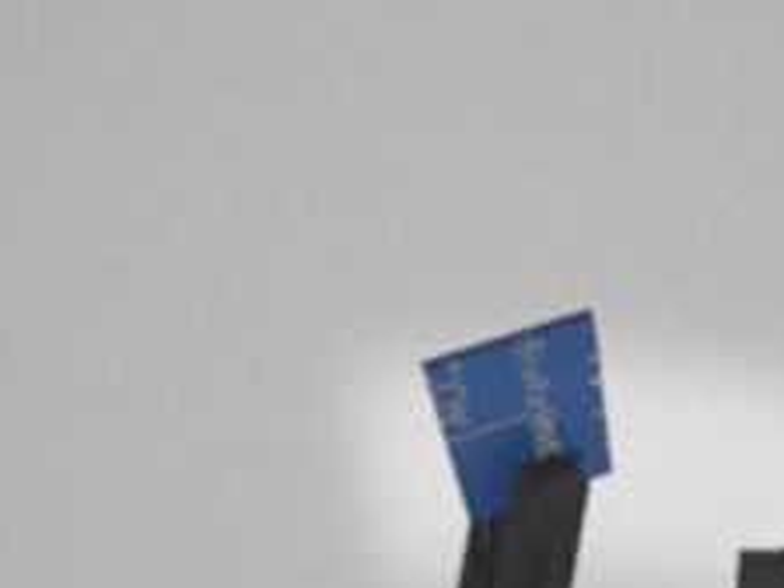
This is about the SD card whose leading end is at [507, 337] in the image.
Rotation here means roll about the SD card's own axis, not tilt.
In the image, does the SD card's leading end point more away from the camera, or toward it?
toward
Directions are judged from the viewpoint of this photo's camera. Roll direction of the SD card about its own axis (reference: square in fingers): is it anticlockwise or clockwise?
clockwise
